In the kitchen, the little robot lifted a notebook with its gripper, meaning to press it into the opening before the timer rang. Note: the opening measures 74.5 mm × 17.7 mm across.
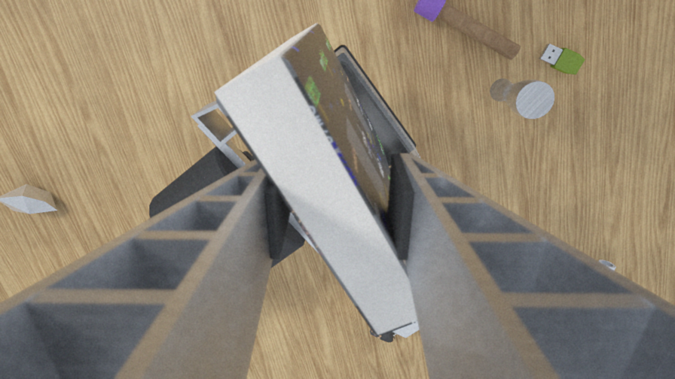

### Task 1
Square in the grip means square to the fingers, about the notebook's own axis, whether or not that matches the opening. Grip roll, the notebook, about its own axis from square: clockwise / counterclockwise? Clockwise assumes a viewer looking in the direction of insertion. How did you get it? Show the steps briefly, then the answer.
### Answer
Across its tip, its midline runs from (325, 103) to (353, 88)
Square in the fingers, that would run from (323, 96) to (355, 96)
So it's rolled about 29° counterclockwise
So: counterclockwise
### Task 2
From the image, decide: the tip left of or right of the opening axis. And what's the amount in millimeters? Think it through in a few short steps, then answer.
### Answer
Tip at (339, 96), opening at (368, 123)
Gap along the axis ≈ 18.8 mm
Pushed straight in, it lands at (339, 89)
Its miss has a component of 29.4 px left
Scale that way ≈ 1.72 px/mm
Offset = 29.4 / 1.72 = 17.1 mm
So: 17.1 mm left
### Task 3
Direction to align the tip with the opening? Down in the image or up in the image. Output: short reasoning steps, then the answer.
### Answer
Tip at (339, 96), opening at (368, 123)
Gap along the axis ≈ 18.8 mm
Pushed straight in, it lands at (339, 89)
Its miss has a component of 33.9 px up in the image
Scale that way ≈ 1.7 px/mm
Offset = 33.9 / 1.7 = 19.9 mm
So: down
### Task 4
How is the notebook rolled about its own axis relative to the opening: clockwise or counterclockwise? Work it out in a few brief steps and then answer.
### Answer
Across its tip, its midline runs from (325, 103) to (353, 88)
Matched to the opening, that would run from (327, 105) to (352, 86)
So it's rolled about 9° clockwise
So: clockwise
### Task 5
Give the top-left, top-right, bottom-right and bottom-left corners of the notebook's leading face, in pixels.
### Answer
(289, 38), (318, 21), (383, 147), (357, 160)
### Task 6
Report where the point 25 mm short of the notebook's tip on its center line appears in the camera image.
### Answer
(339, 108)
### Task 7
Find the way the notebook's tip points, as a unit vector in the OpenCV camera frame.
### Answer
[0.01, -0.44, 0.90]
